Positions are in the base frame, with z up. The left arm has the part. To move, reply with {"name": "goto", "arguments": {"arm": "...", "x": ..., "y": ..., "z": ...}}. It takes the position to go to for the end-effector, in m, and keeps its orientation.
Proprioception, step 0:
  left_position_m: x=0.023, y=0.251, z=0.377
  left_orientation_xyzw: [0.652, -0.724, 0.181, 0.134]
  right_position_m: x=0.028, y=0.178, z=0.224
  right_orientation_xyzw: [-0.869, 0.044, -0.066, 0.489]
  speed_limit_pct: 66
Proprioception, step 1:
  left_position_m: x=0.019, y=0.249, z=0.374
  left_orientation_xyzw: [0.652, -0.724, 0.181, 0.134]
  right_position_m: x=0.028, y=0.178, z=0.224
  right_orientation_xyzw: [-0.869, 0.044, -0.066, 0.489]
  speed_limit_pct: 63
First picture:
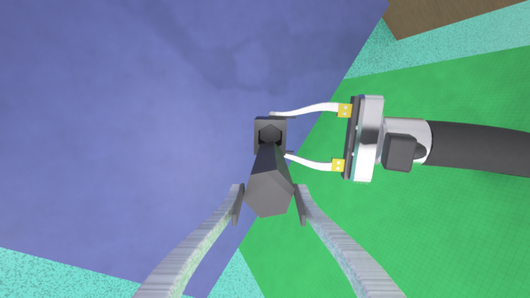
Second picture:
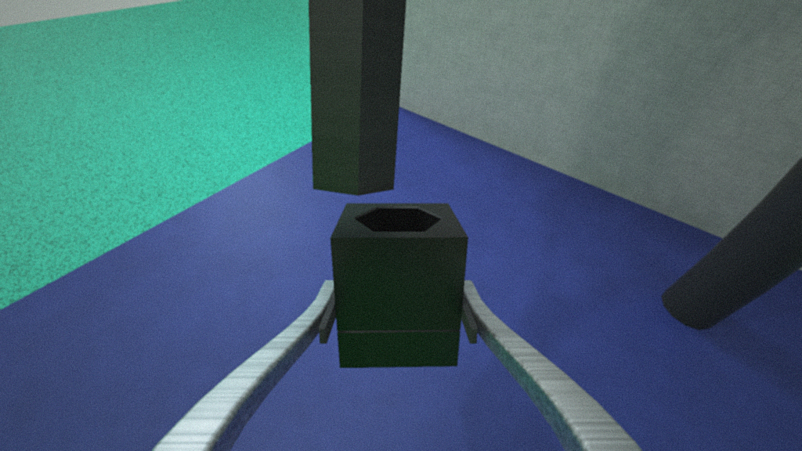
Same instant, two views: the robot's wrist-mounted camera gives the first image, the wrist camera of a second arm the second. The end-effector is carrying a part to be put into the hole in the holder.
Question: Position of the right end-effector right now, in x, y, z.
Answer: x=0.028, y=0.178, z=0.224
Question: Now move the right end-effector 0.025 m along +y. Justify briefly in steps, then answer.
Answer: Now at x=0.028, y=0.178, z=0.224
Move by x=0.000, y=0.025, z=0.000
x: 0.028 + 0.000 = 0.028
y: 0.178 + 0.025 = 0.203
z: 0.224 + 0.000 = 0.224
Answer: {"name": "goto", "arguments": {"arm": "right", "x": 0.028, "y": 0.203, "z": 0.224}}
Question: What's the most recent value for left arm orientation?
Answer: [0.652, -0.724, 0.181, 0.134]
